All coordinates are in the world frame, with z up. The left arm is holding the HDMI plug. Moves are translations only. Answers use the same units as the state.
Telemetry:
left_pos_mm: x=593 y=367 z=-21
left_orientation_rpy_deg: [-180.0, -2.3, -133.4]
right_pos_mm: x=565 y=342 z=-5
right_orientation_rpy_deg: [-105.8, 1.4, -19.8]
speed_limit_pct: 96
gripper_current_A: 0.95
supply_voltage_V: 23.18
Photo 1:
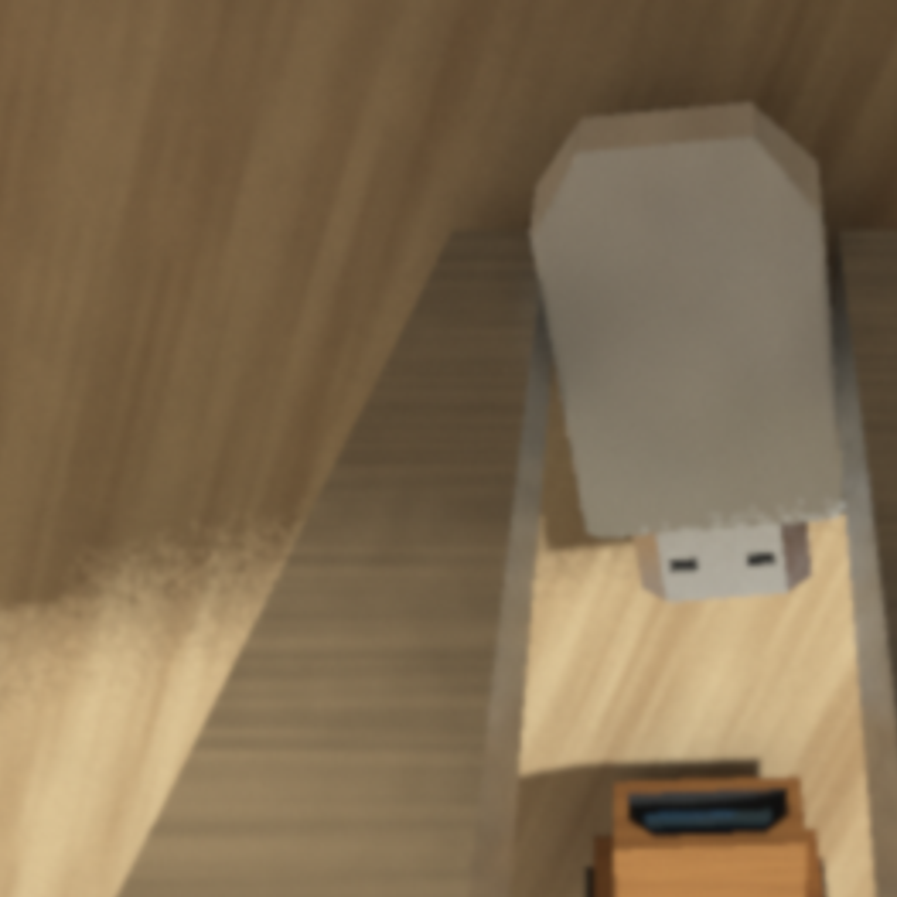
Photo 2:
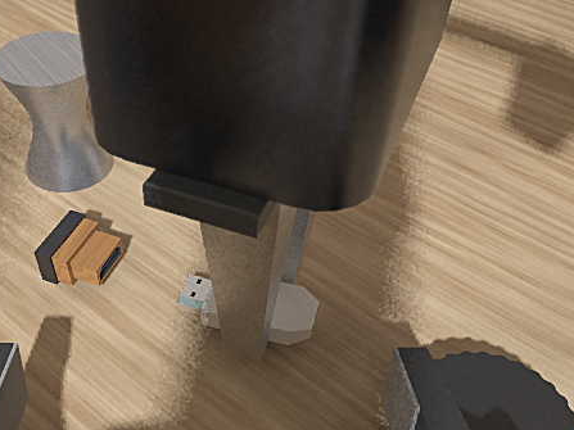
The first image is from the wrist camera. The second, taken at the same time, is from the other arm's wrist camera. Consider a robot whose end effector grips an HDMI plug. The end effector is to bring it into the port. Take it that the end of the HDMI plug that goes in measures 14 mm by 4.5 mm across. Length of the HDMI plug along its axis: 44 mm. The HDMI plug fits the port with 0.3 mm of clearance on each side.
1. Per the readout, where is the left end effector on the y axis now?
367
